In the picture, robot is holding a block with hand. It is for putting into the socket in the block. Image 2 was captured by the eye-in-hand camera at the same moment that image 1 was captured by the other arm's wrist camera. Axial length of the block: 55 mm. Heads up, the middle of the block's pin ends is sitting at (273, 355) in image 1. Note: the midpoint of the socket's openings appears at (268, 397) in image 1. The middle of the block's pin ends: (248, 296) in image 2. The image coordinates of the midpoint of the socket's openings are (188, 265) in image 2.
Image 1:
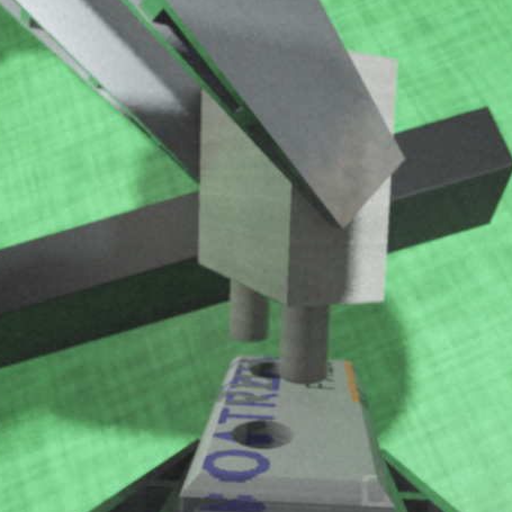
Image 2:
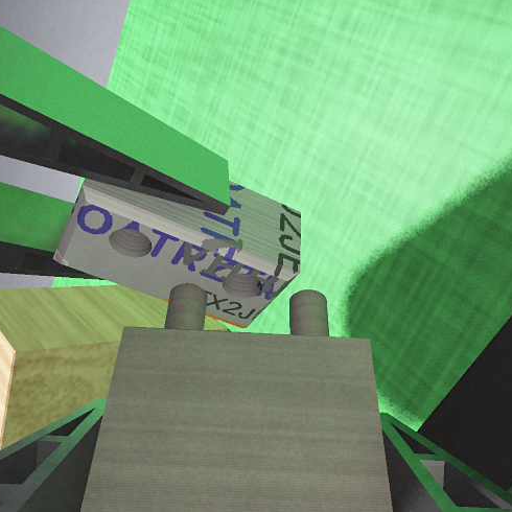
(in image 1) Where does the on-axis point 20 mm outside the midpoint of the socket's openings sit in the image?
(274, 286)
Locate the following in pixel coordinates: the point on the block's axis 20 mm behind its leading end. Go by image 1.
(276, 257)
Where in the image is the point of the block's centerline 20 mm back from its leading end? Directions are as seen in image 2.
(244, 372)
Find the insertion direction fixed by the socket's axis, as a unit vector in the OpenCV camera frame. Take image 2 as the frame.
[0.07, -0.72, 0.69]
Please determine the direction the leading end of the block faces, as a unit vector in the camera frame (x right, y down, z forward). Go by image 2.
[0.04, -0.72, 0.69]
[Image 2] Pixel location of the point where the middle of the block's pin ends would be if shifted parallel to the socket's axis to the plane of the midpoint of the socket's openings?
(249, 288)
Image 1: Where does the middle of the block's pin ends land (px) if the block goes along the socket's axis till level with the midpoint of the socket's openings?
(272, 367)
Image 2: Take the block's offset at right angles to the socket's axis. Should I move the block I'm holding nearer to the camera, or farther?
I should move it nearer.
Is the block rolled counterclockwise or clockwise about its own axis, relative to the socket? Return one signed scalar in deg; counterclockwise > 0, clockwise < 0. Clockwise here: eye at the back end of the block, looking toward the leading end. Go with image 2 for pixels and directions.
26
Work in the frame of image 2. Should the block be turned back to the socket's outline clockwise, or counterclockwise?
clockwise
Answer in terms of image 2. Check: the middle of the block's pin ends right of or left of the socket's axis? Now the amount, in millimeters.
15.0 mm right
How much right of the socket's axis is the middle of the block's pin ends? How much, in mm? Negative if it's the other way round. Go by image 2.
15.0
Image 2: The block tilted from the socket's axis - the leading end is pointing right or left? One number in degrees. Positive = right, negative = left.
-2
